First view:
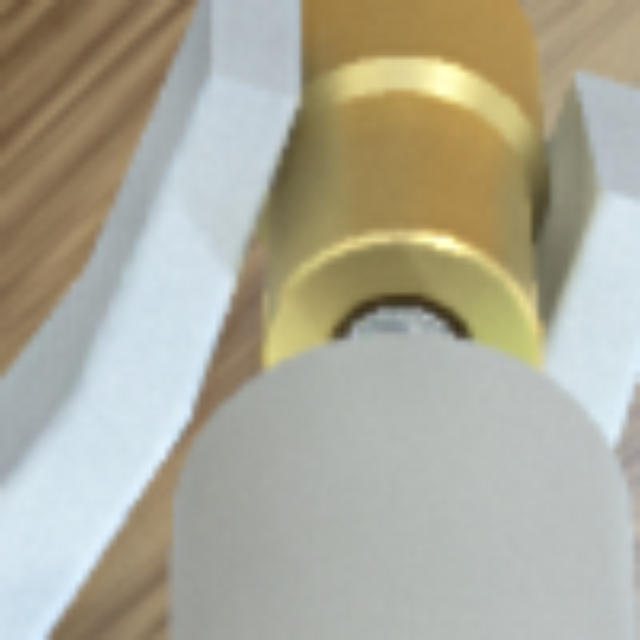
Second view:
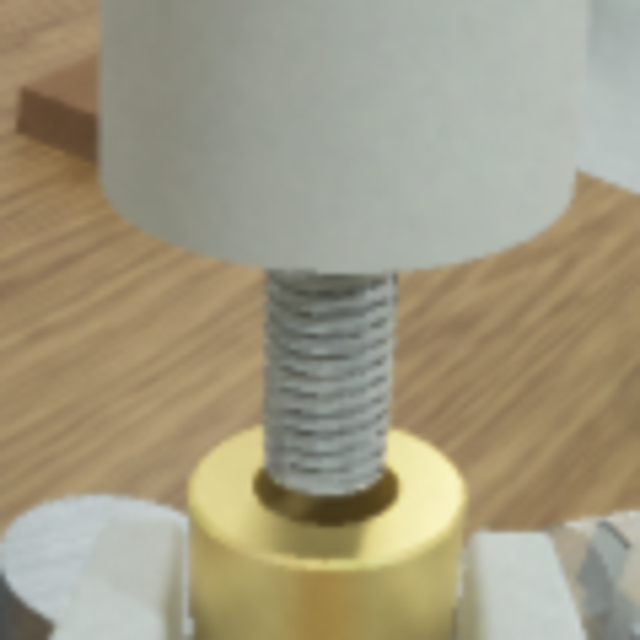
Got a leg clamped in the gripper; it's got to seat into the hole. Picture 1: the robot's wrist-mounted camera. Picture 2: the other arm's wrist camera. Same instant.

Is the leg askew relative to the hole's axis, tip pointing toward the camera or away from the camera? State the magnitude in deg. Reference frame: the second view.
0°
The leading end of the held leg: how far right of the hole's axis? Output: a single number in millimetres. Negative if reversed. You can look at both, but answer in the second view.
-0.2
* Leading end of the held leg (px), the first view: (400, 360)
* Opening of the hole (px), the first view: (400, 358)
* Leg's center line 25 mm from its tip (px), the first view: (402, 590)
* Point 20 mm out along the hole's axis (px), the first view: (402, 538)
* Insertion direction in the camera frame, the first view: [0.00, -0.49, 0.87]
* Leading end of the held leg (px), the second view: (324, 465)
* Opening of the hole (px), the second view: (326, 485)
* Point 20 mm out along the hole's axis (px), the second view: (339, 178)
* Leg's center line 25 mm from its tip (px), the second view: (340, 63)
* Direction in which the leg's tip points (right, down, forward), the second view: [0.00, 0.78, 0.63]
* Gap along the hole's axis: 1.2 mm
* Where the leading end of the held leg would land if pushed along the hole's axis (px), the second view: (323, 480)
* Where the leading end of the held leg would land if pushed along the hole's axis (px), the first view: (400, 350)
